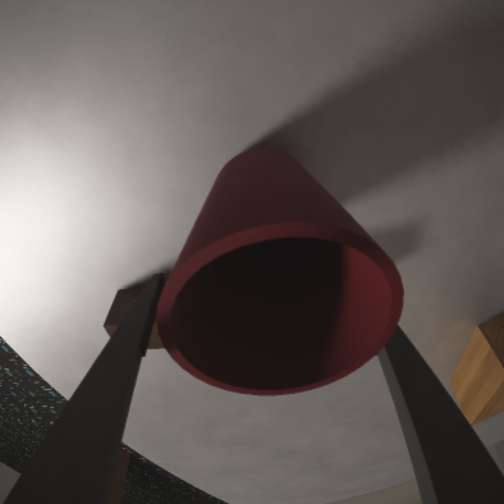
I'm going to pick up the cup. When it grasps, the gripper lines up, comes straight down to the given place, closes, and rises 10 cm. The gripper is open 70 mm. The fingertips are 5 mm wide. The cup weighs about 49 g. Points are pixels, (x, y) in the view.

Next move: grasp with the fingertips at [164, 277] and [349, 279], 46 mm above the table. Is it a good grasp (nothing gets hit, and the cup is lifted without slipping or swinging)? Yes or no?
Yes
